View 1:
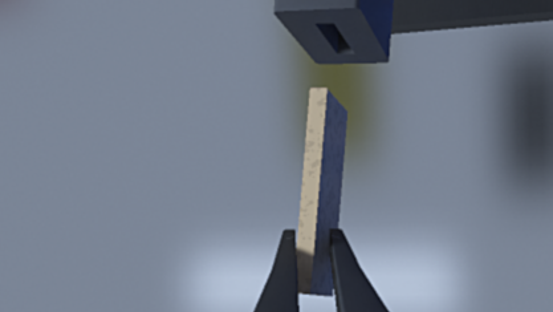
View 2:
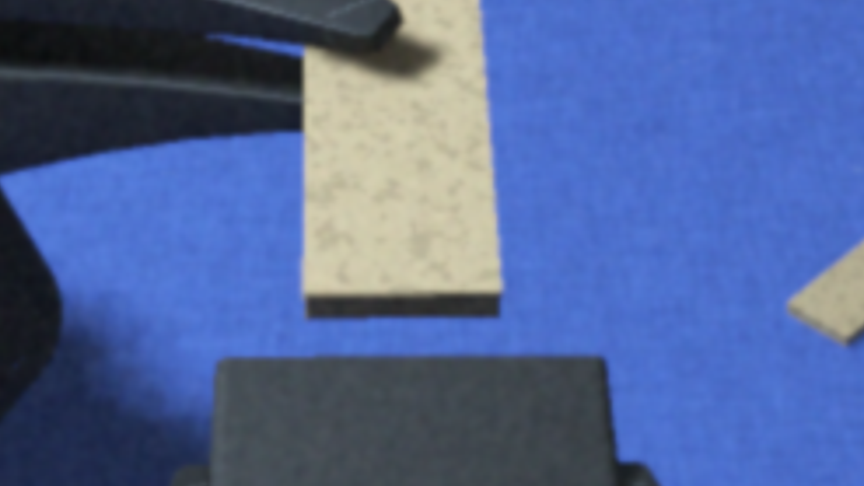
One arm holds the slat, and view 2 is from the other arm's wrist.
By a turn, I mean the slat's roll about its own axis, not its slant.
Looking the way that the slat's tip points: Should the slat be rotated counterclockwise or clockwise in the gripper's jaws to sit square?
Clockwise
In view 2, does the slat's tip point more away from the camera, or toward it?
Toward
